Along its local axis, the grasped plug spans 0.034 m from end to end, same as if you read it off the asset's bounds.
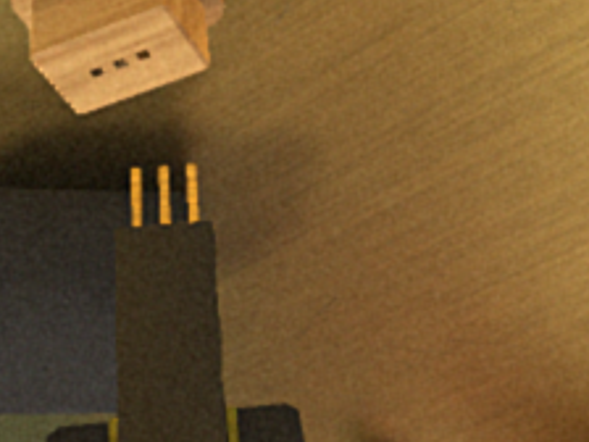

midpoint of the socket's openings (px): (120, 64)
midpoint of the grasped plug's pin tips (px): (163, 168)
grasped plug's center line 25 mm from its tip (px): (172, 419)
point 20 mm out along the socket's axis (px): (126, 230)
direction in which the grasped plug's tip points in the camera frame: [-0.07, -0.83, 0.55]
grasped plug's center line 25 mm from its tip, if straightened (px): (176, 413)
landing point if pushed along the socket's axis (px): (157, 57)
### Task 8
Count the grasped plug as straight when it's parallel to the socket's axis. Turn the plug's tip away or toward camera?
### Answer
away
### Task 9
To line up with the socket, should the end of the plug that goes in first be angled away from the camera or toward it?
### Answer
away
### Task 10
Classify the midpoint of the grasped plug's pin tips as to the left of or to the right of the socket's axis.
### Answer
right
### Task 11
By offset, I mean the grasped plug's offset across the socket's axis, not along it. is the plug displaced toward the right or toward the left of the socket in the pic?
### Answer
toward the right
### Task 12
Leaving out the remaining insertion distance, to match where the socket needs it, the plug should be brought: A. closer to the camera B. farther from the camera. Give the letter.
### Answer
B
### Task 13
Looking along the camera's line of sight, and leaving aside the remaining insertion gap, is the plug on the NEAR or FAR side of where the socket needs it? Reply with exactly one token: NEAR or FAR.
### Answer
NEAR
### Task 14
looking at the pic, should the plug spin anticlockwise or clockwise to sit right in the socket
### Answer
anticlockwise
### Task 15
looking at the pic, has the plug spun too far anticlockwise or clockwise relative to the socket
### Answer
clockwise
